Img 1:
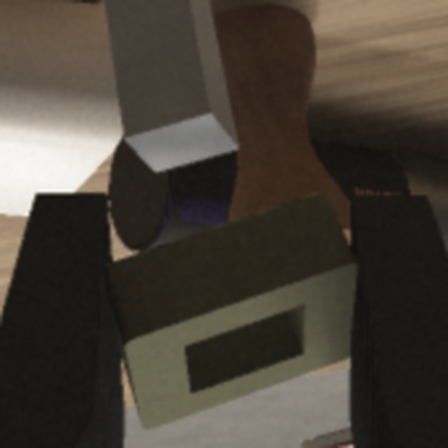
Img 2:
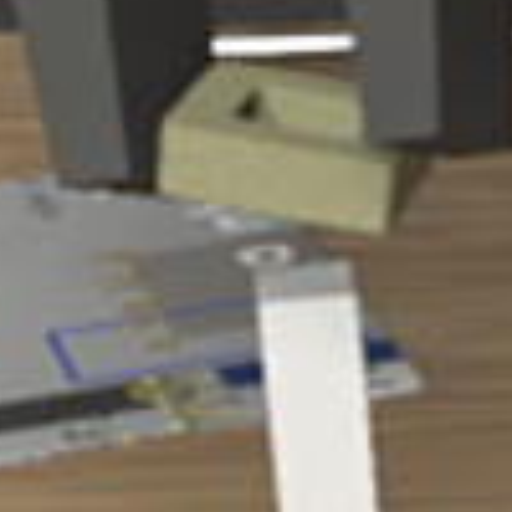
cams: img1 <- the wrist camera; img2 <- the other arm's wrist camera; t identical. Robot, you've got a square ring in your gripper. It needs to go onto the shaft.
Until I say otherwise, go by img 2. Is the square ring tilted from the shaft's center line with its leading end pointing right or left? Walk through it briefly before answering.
Leading end at (297, 182)
10 mm back along its center line: (310, 53)
If it were straight, that would be at (284, 53)
The difference has a component of 25.7 px right
At about 13.74 px/mm, that's 25.7 / 13.74 = 1.9 mm
Its back end leans asin(1.9 / 10) = 11° that way, so its leading end points left
Answer: left

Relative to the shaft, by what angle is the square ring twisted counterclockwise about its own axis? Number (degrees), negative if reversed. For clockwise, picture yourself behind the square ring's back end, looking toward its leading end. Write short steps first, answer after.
Across its leading end, its midline runs from (185, 161) to (410, 203)
Matched to the shaft, that would run from (181, 172) to (412, 192)
So it's rolled about 17° clockwise
Answer: -17

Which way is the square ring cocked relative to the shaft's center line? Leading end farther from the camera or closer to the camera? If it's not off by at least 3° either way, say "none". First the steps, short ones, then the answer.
If it were straight, the square ring would be seen about 70° from end-on
It's seen about 71° from end-on
Its back end leans 71 - 70 = 1° farther from the camera, so its leading end points closer to the camera
Answer: none

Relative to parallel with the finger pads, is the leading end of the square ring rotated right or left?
left

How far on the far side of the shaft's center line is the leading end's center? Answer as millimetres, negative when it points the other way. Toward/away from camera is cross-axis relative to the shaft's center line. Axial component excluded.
-3.2

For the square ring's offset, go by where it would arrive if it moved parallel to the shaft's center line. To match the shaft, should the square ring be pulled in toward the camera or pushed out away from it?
Pushed out
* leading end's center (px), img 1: (219, 276)
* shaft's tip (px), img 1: (182, 143)
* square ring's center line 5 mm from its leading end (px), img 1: (243, 342)
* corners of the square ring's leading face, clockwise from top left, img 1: (99, 263), (326, 186), (323, 287), (121, 358)
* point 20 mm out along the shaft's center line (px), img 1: (231, 424)
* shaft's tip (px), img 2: (304, 282)
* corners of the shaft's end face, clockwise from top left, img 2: (254, 269), (348, 261), (354, 295), (259, 304)
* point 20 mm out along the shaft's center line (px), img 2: (278, 29)
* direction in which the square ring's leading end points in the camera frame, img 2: [-0.15, 0.88, 0.44]
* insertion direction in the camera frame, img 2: [0.03, 0.88, 0.48]
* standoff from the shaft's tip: 9.2 mm
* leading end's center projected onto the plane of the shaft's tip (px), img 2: (309, 297)
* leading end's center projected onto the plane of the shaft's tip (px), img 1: (197, 158)
